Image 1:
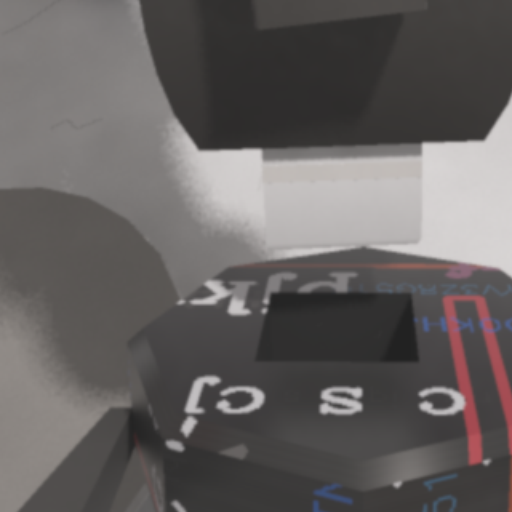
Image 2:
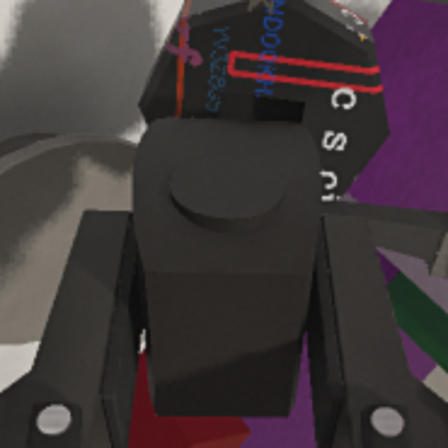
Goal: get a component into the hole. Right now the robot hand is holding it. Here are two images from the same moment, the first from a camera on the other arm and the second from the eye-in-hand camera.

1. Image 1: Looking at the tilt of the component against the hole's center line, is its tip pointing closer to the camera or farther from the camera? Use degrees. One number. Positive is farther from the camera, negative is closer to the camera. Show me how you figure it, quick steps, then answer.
Tip at (340, 218)
20 mm back along its center line: (337, 83)
If it were straight, that would be at (340, 82)
The difference has a component of 1.2 px closer to the camera
At about 1.52 px/mm, that's 1.2 / 1.52 = 0.8 mm
Its tail end leans asin(0.8 / 20) = 2° that way, so its tip points farther from the camera
Answer: +2
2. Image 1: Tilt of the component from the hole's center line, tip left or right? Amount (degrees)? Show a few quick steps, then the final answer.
Tip at (340, 218)
20 mm back along its center line: (337, 83)
If it were straight, that would be at (340, 82)
The difference has a component of 2.5 px left
At about 7.25 px/mm, that's 2.5 / 7.25 = 0.3 mm
Its tail end leans asin(0.3 / 20) = 1° that way, so its tip points right
Answer: 1 degree right
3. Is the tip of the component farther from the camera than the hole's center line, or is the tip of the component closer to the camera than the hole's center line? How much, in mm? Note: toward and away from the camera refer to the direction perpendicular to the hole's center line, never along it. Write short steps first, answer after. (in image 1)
Image 1: tip at (340, 218), hole at (339, 324)
Image 2: tip at (228, 156), hole at (258, 134)
Let g be the gap along the axis, d the offset away from image 1's camera, and s the offset to the right in image 1
s ≈ 0.3 mm
In image 1 it looks 14.9 mm out along the axis: 0.9 g + 0.45 d = 14.9
In image 2 it looks -7.2 mm across the axis (right is positive): -1.0 d + 0.07 s = -7.2
Solving: g = 12.9 mm, d = 7.2 mm
Answer: 7.2 mm farther
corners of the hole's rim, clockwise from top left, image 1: (270, 291), (411, 292), (419, 362), (254, 361)
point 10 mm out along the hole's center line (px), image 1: (338, 257)
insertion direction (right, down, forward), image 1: [0.00, 0.97, 0.26]
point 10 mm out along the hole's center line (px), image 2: (257, 154)
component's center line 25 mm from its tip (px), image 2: (227, 218)
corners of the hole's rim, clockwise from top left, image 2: (220, 91), (305, 102), (292, 174), (214, 165)
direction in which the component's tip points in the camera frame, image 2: [-0.03, -0.65, 0.76]
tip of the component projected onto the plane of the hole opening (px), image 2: (230, 131)
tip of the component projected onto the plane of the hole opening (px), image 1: (340, 302)
